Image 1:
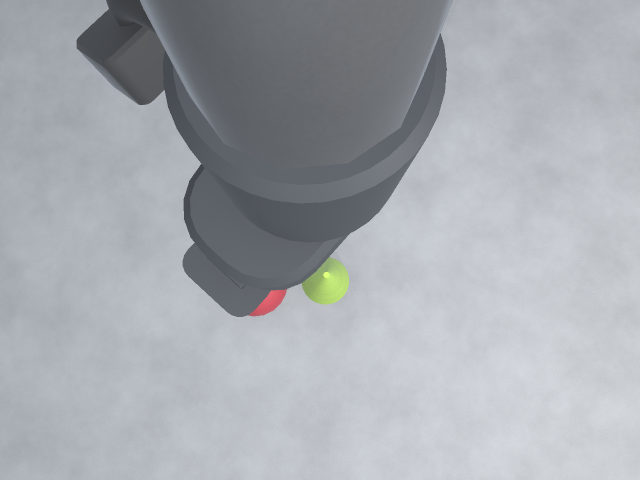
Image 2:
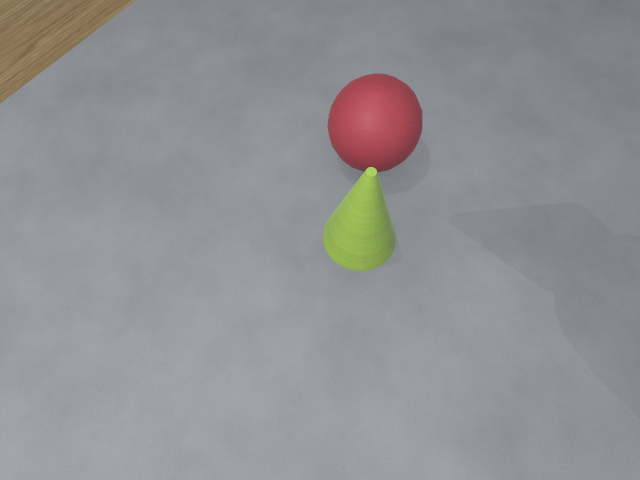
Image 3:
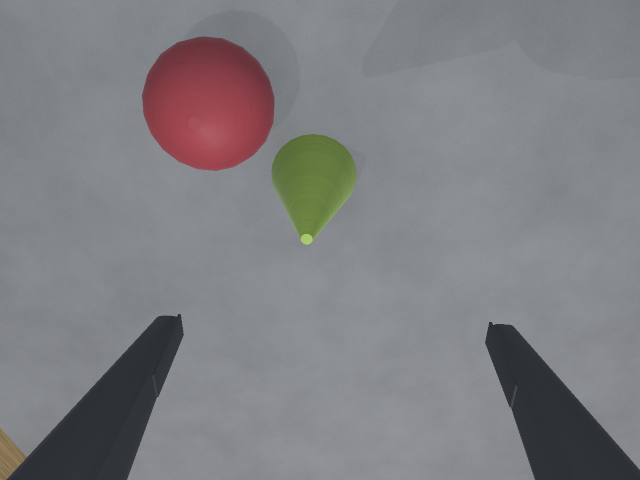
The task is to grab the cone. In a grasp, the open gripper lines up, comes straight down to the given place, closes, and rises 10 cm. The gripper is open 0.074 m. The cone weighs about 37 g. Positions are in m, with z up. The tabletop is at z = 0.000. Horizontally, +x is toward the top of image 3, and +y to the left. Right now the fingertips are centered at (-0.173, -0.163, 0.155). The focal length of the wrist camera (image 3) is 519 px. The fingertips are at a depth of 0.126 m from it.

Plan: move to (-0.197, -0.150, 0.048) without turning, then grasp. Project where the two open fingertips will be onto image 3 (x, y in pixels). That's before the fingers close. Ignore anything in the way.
(225, 218) and (390, 222)

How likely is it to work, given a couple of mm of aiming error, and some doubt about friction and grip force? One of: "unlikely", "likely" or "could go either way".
likely

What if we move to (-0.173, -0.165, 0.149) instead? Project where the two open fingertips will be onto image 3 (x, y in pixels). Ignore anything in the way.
(199, 309) and (491, 316)

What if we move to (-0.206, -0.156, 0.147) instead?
(183, 396) and (439, 403)

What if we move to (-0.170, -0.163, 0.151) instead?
(185, 304) and (484, 311)

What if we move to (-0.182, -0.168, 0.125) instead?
(229, 288) and (473, 294)
